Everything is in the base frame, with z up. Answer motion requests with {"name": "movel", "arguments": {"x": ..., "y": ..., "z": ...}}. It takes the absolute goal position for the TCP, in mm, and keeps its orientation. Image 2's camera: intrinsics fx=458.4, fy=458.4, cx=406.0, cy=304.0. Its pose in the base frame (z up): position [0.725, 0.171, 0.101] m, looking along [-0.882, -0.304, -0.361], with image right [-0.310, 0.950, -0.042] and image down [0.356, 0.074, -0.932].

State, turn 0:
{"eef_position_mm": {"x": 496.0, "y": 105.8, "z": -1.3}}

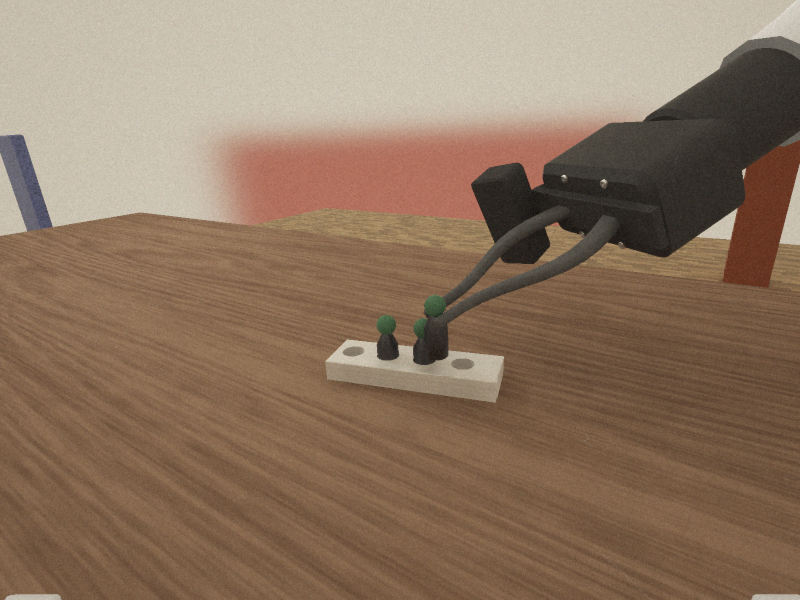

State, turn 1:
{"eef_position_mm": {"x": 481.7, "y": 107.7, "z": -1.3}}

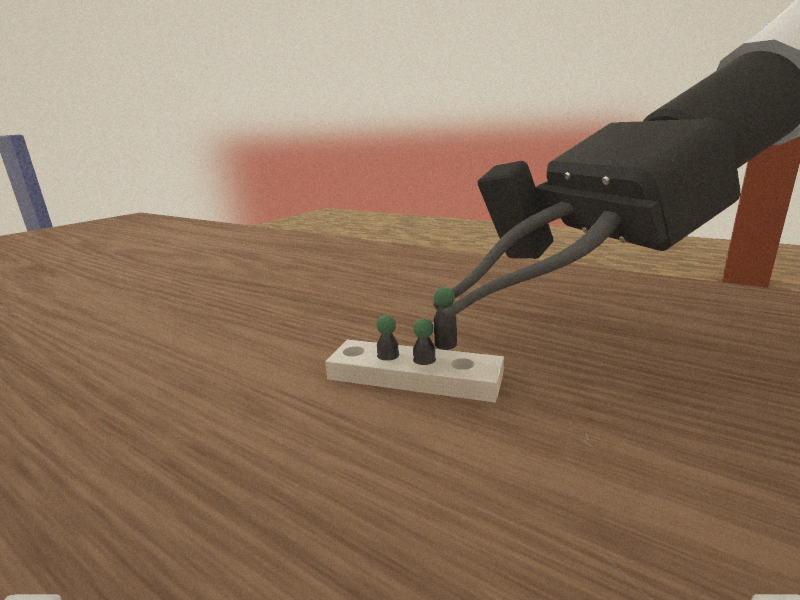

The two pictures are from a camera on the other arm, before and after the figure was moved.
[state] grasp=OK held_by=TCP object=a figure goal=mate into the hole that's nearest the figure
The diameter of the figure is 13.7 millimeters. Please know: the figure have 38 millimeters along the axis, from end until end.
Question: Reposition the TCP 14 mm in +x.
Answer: {"name": "movel", "arguments": {"x": 495.7, "y": 107.7, "z": -1.3}}
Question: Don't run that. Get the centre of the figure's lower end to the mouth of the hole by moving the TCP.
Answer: {"name": "movel", "arguments": {"x": 486.8, "y": 119.1, "z": -10.2}}
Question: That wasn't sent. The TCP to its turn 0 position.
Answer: {"name": "movel", "arguments": {"x": 496.0, "y": 105.8, "z": -1.3}}
